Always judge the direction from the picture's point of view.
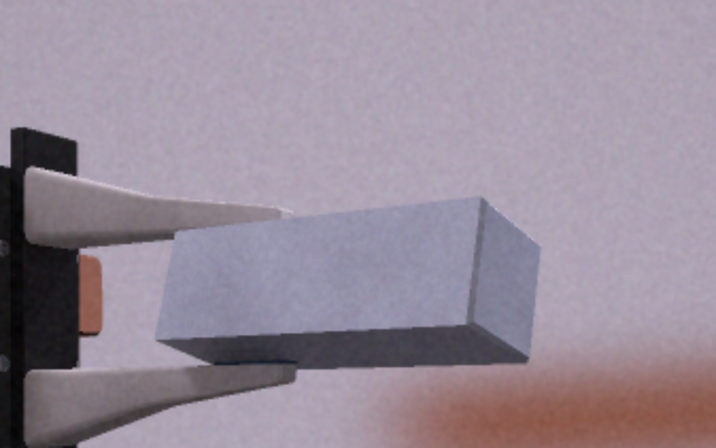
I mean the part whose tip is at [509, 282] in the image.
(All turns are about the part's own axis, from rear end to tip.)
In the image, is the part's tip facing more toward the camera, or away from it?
toward

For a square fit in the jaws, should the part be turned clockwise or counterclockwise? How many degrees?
16 degrees counterclockwise
